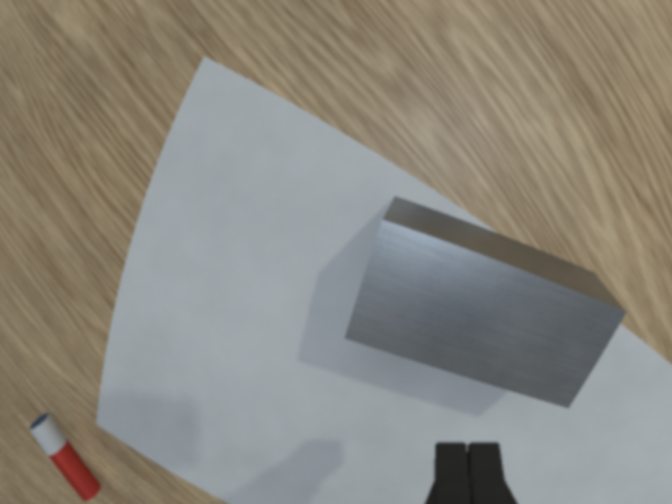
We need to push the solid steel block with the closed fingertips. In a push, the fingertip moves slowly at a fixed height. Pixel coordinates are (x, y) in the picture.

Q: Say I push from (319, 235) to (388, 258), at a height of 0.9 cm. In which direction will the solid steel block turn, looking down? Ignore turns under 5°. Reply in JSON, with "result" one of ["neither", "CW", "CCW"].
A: {"result": "neither"}
